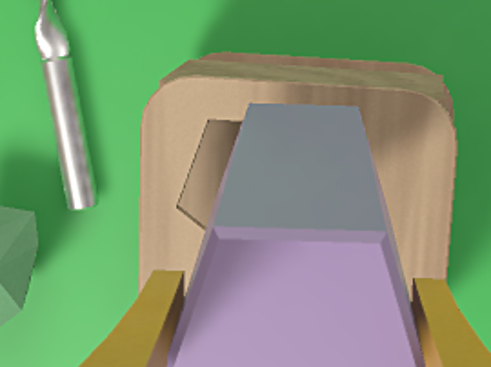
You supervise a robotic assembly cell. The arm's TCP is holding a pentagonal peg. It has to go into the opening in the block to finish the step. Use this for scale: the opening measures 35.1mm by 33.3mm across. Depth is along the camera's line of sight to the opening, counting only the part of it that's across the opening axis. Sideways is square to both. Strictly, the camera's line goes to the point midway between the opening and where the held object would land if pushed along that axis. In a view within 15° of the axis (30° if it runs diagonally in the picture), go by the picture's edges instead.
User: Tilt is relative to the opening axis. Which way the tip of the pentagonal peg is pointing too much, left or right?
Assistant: It points too much to the left.
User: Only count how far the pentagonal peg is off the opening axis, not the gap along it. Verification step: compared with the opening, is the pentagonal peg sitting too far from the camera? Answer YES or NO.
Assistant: NO
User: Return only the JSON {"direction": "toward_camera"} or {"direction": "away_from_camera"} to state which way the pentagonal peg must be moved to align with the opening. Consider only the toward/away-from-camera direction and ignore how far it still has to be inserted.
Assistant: {"direction": "away_from_camera"}
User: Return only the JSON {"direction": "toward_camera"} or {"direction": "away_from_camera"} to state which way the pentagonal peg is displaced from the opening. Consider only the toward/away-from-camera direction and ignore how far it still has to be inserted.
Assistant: {"direction": "toward_camera"}
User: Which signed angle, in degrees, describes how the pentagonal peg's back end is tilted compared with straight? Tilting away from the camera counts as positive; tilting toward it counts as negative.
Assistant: -3°
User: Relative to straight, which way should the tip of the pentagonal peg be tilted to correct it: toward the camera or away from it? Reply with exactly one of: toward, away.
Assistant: toward
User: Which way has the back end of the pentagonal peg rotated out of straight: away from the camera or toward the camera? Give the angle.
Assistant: Toward the camera, 3°
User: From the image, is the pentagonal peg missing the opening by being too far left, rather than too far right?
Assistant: No
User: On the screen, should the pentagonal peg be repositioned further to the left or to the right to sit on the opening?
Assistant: It should be repositioned further to the left.
